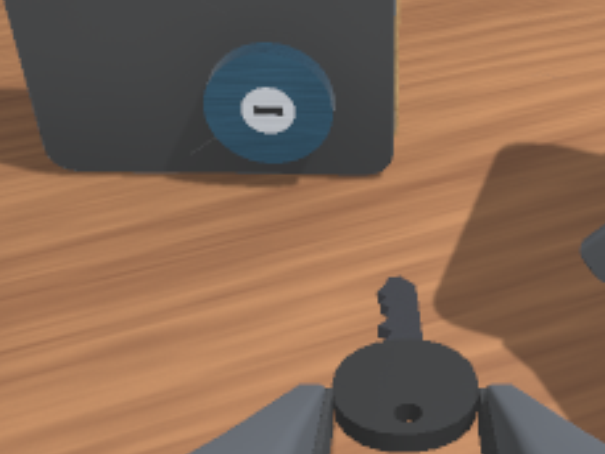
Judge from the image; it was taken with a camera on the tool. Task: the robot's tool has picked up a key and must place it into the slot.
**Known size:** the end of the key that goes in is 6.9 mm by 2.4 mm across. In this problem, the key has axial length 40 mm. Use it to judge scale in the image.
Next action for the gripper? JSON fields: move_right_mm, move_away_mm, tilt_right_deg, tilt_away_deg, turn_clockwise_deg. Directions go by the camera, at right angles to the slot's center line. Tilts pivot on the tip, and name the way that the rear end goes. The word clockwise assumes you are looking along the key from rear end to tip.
{"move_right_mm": -29.7, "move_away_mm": 12.0, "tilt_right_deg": -2, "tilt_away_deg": 10, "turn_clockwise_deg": 1}
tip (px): (395, 282)
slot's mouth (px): (268, 110)
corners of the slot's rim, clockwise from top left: (252, 106), (282, 106), (283, 115), (253, 115)
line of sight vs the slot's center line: 33°
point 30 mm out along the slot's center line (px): (251, 185)
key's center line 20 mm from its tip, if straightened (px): (393, 369)
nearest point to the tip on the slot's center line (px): (221, 311)
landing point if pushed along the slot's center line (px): (397, 84)
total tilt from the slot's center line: 10°
